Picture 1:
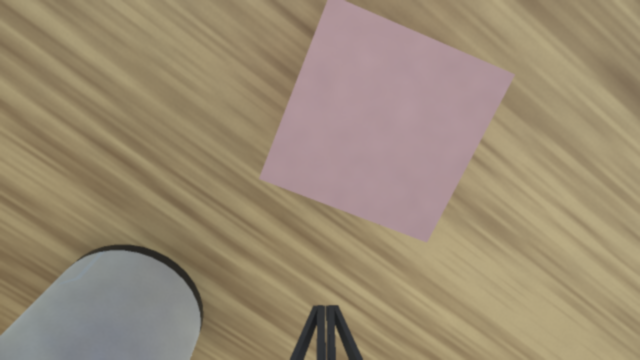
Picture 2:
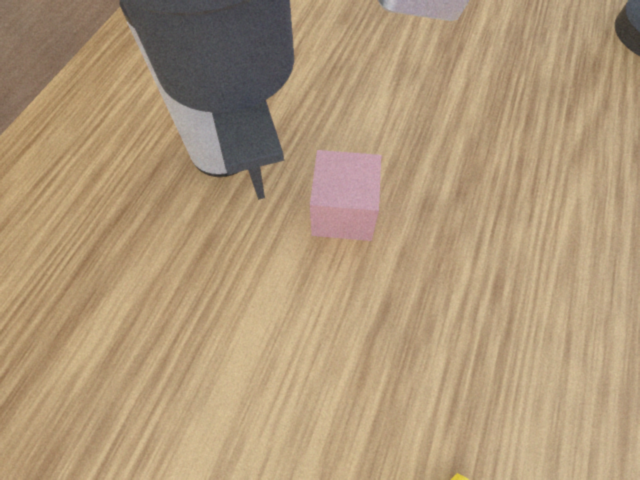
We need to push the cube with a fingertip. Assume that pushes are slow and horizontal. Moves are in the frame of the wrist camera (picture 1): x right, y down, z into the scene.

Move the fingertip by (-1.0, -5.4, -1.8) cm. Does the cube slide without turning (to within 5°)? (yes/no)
no
